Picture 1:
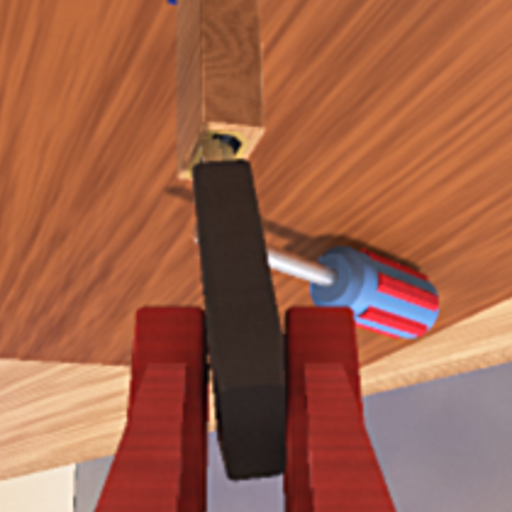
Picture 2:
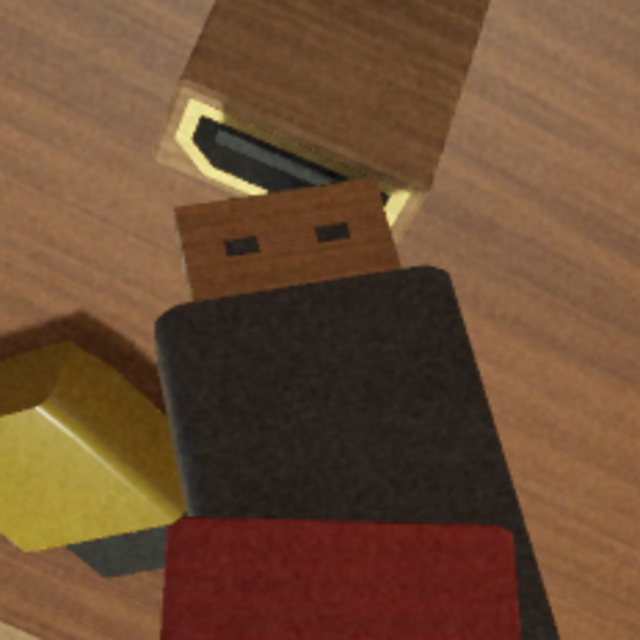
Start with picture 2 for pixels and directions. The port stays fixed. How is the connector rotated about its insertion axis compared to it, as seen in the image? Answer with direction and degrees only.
counterclockwise 16 degrees
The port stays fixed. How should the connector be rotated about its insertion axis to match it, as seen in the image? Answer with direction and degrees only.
clockwise 16 degrees
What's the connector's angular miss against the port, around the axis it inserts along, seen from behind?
16 degrees counterclockwise
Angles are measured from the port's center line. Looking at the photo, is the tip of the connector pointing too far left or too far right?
It's pointing too far left.
